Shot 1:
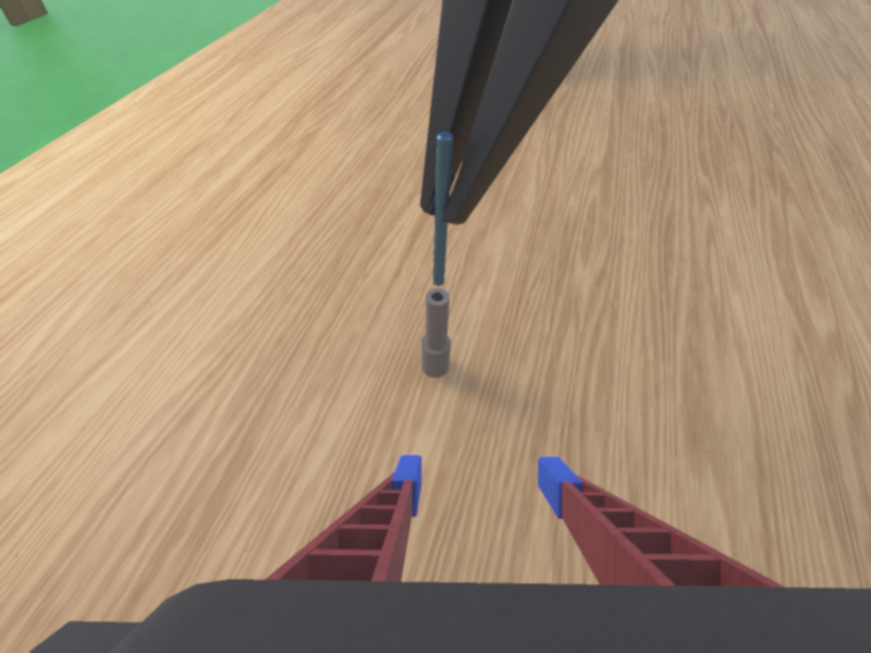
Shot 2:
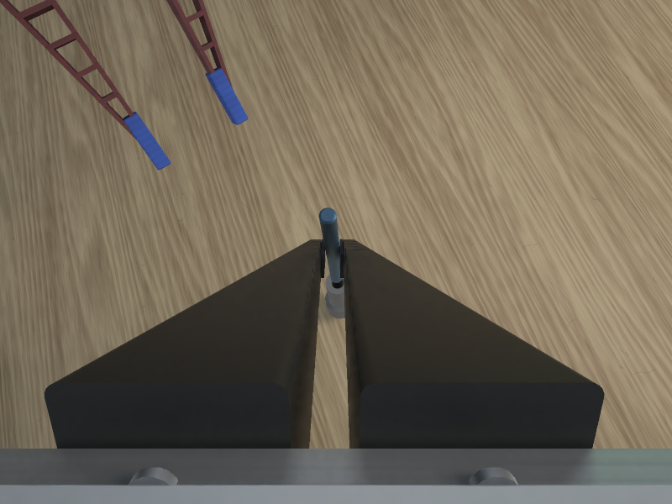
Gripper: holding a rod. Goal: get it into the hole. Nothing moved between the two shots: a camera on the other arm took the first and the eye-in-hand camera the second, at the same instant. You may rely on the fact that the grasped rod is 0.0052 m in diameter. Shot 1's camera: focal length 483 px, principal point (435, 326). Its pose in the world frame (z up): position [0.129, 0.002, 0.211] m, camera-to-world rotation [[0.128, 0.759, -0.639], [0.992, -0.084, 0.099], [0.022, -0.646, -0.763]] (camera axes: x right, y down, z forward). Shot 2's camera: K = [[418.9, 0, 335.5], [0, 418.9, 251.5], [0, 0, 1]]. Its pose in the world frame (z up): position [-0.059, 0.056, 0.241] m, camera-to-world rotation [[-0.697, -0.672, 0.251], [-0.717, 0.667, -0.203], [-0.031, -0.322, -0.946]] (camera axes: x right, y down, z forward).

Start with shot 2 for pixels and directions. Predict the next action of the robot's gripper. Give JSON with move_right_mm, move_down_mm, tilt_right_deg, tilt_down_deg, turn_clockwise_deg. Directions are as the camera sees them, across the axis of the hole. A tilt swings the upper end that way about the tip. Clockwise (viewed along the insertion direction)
{"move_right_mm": 0.1, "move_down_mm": 0.0, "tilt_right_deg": 0, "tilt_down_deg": 0, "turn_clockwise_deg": 0}
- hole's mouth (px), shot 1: (437, 296)
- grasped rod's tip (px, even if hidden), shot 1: (438, 282)
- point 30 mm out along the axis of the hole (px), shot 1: (439, 245)
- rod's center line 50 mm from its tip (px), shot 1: (443, 183)
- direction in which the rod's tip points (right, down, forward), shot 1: [-0.03, 0.64, 0.77]
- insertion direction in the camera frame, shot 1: [-0.02, 0.65, 0.76]
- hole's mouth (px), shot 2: (337, 282)
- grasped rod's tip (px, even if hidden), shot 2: (336, 277)
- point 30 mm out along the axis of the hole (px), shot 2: (335, 263)
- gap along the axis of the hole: 8.7 mm
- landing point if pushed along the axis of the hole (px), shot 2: (337, 282)
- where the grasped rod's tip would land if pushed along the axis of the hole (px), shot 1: (437, 296)
